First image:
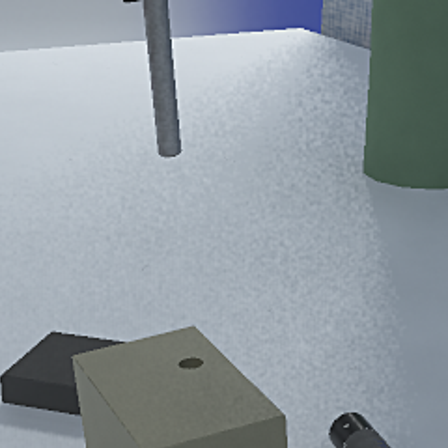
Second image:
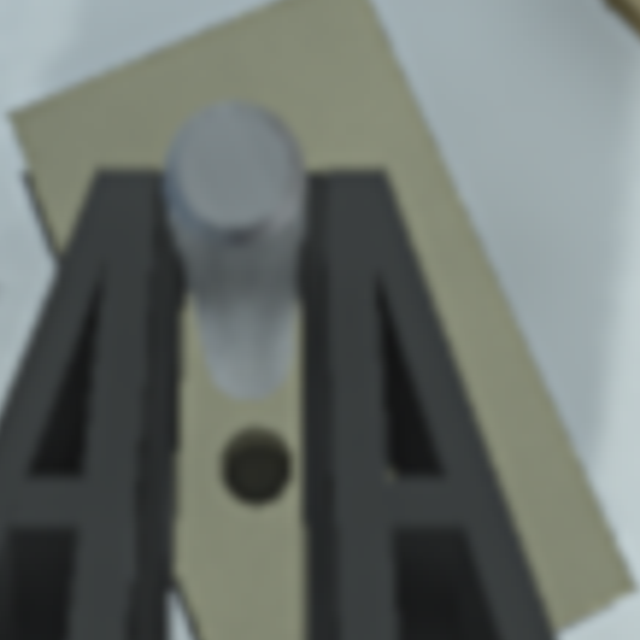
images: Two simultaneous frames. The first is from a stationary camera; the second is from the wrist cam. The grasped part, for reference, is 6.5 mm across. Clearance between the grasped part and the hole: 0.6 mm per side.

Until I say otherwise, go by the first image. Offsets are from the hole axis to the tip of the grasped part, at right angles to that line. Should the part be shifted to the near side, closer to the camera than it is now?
No
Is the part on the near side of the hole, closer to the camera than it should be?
Yes
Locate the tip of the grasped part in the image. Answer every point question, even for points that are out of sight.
(170, 154)
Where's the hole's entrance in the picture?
(191, 363)
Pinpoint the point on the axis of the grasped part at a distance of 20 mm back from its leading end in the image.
(162, 81)
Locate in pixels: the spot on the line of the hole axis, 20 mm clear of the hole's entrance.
(185, 303)
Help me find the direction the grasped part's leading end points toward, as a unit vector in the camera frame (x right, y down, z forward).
[0.11, 0.86, 0.50]
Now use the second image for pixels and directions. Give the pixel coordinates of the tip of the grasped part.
(249, 355)
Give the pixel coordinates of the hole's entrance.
(256, 466)
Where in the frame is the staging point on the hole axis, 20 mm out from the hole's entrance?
(255, 451)
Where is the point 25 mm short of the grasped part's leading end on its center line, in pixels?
(245, 311)
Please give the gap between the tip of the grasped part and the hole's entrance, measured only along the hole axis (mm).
66.1
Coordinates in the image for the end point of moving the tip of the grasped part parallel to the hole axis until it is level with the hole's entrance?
(255, 429)
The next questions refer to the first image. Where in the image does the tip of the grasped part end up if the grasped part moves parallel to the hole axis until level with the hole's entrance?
(191, 368)
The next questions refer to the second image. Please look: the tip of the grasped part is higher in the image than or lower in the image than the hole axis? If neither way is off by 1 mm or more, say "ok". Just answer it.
higher
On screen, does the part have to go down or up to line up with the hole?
Down
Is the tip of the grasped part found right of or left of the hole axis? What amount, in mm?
0.2 mm left
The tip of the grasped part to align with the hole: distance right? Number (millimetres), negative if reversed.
0.2
